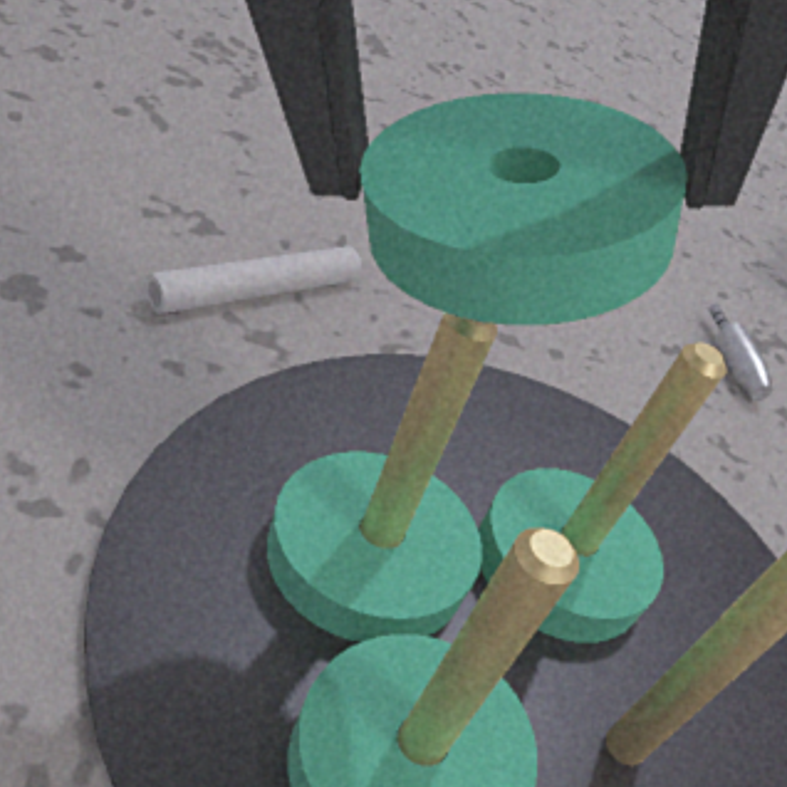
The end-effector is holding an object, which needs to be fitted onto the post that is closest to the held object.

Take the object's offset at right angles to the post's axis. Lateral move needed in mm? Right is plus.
-2 mm
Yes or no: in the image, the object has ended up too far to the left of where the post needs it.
No
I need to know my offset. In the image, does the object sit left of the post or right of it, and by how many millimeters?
Right of it, 2 mm
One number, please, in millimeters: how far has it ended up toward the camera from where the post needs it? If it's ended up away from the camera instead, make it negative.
+3 mm
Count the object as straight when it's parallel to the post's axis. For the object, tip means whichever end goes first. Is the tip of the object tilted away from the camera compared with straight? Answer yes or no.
yes
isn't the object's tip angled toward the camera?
no
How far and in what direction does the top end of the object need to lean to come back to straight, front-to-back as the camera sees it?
6° away from the camera
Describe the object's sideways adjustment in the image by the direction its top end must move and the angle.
Right, 20°
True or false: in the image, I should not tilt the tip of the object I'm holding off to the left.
False
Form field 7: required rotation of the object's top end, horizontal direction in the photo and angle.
Right, 20°
